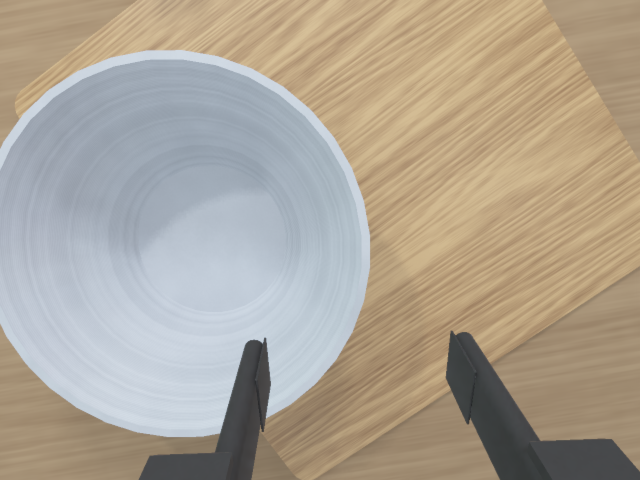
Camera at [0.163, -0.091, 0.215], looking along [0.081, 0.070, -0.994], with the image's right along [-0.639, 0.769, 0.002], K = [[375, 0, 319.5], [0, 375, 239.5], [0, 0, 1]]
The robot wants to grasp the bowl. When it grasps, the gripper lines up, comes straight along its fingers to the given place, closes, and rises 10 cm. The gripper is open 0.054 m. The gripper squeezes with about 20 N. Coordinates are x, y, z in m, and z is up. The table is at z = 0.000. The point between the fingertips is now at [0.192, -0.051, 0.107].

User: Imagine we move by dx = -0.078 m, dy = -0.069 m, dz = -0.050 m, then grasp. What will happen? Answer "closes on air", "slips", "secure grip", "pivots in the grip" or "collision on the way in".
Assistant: collision on the way in
